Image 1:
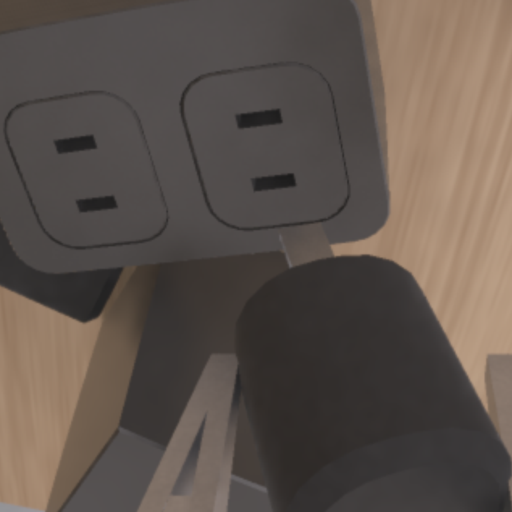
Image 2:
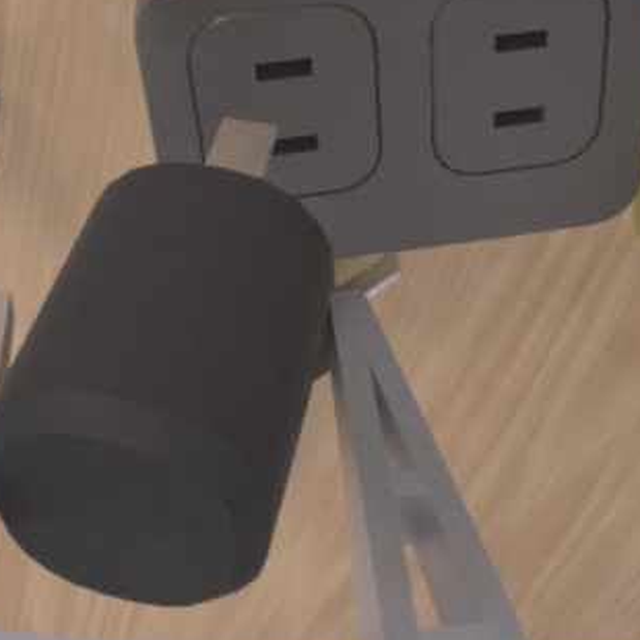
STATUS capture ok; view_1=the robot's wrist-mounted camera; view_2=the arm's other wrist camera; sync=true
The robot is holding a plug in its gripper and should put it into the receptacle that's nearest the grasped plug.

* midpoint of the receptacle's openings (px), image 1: (266, 151)
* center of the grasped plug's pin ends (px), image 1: (301, 262)
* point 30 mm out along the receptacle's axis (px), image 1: (248, 264)
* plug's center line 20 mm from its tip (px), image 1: (333, 349)
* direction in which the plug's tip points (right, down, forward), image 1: [-0.27, -0.51, 0.81]
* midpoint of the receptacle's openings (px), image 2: (288, 108)
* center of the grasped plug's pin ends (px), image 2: (249, 168)
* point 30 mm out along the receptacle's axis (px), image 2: (309, 252)
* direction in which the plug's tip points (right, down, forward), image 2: [0.27, -0.53, 0.80]
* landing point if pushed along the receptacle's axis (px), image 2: (240, 70)
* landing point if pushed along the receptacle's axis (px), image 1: (308, 182)
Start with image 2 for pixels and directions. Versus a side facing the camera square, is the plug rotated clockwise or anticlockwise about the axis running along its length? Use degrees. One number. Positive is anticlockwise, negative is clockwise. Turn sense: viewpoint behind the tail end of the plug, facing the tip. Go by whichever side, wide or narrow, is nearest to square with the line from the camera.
13.5
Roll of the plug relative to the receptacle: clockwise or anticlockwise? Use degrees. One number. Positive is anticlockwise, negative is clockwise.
-8.1
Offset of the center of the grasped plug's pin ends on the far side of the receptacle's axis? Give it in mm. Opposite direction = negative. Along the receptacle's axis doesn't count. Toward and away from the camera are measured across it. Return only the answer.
-7.2
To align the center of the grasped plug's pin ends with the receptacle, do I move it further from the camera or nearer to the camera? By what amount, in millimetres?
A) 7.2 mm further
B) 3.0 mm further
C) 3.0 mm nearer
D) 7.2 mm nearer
A
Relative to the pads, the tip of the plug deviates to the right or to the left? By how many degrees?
15.8 deg right
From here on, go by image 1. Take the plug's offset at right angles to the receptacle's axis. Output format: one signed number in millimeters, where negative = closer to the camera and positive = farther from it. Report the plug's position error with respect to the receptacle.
5.1
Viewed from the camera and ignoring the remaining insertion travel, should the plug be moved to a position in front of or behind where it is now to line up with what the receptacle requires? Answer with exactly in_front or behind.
in_front
